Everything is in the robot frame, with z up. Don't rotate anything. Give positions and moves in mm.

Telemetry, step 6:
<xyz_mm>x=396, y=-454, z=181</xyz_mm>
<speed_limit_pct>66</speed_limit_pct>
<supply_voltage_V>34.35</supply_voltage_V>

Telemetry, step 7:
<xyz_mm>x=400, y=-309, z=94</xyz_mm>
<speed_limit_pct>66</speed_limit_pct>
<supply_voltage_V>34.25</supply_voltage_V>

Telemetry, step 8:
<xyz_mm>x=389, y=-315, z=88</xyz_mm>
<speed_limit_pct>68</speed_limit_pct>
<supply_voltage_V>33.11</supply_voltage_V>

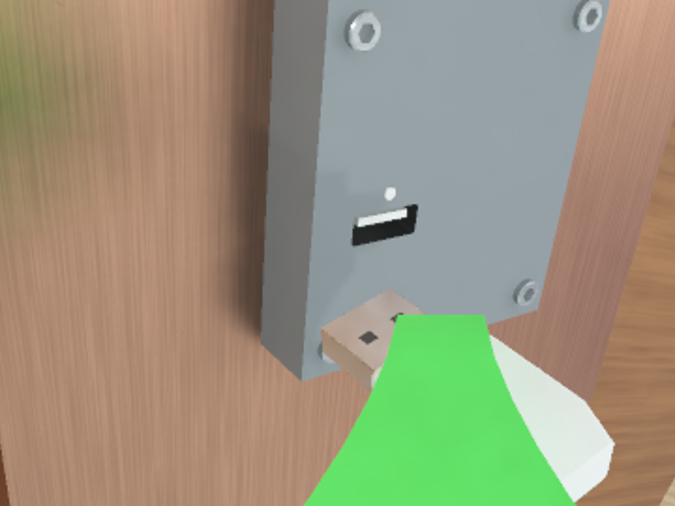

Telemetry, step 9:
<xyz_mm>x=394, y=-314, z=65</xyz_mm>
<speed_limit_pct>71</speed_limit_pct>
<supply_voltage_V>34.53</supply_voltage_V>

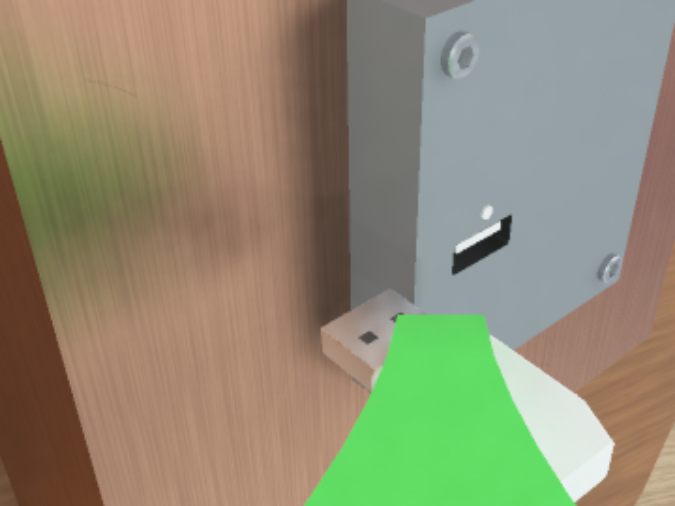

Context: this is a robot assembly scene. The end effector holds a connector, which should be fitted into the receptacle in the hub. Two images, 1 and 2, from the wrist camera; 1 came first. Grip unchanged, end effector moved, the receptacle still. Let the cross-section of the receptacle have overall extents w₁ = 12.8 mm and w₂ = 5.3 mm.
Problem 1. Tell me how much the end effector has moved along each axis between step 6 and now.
x=-2, y=140, z=-116

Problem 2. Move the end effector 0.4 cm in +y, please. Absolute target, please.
x=394, y=-310, z=65

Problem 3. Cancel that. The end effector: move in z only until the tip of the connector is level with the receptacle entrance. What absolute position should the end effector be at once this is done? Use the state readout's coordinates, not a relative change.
x=394, y=-314, z=64
